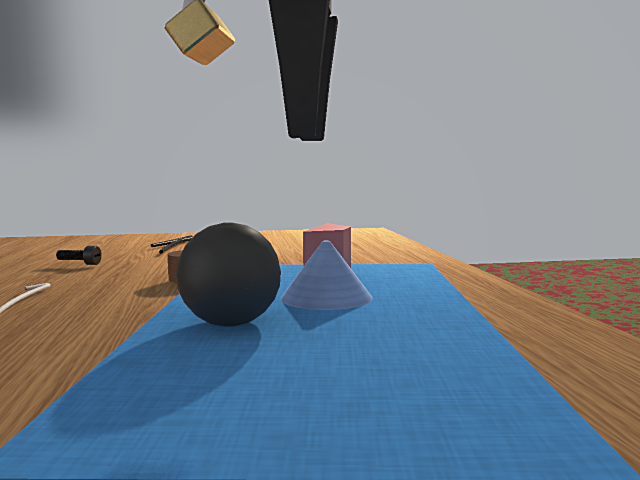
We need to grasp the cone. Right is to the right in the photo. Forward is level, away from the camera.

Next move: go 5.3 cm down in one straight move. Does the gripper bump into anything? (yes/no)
no
